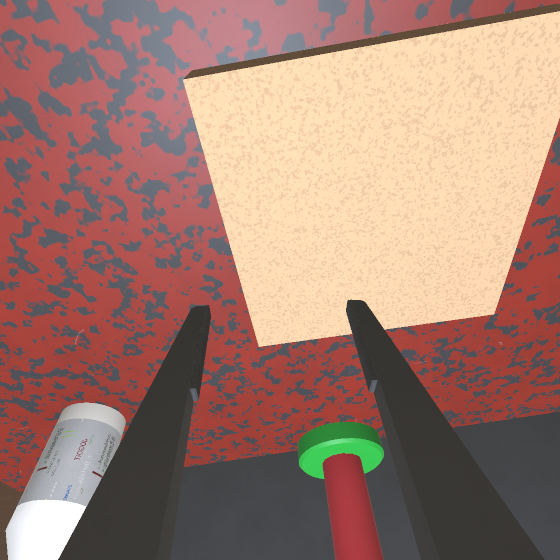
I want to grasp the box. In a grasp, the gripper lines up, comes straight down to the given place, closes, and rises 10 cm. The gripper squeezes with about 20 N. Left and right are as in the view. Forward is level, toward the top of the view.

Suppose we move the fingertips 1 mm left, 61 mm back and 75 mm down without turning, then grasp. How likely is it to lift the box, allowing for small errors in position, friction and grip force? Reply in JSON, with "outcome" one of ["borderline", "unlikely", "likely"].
{"outcome": "unlikely"}

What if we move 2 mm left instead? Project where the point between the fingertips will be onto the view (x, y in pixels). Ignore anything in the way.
[273, 307]

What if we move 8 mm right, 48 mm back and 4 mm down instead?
[296, 375]
